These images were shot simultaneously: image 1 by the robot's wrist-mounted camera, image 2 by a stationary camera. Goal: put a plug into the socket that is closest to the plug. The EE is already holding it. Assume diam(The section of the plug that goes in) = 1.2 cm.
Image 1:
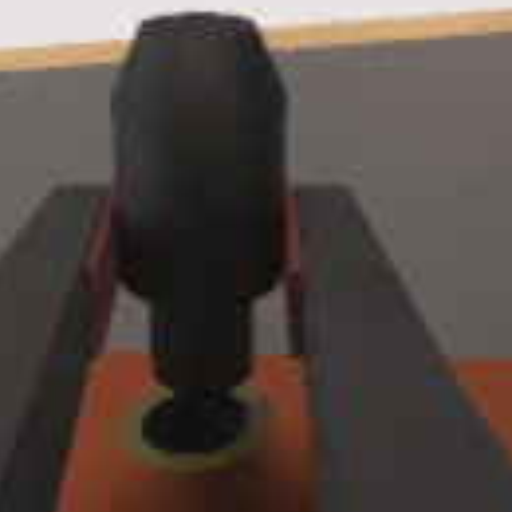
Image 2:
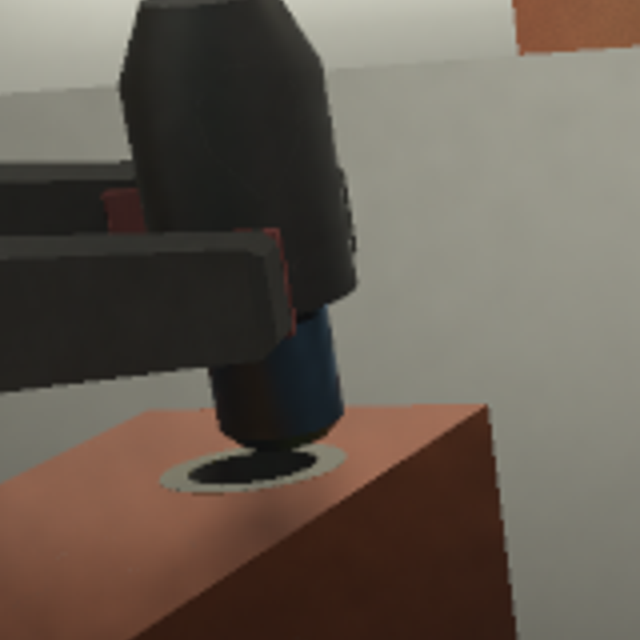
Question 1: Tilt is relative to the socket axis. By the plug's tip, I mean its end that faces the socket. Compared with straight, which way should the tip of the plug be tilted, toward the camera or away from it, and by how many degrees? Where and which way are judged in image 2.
Toward the camera, 5°

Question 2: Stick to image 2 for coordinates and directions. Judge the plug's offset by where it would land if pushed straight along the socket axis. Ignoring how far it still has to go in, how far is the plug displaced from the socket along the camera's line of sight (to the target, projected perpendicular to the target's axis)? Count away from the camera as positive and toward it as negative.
-2.2 mm

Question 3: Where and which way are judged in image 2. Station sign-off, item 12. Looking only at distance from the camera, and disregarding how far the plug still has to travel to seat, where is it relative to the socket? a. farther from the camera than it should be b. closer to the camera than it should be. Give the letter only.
b

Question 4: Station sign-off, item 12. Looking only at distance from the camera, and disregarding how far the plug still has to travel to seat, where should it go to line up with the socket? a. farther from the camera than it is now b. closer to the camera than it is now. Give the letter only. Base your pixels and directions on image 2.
a

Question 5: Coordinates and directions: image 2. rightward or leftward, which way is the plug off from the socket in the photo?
rightward

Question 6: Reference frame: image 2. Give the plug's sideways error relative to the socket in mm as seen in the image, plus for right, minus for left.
+3.4 mm

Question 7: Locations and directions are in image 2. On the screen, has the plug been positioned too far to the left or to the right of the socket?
It has been positioned too far to the right.
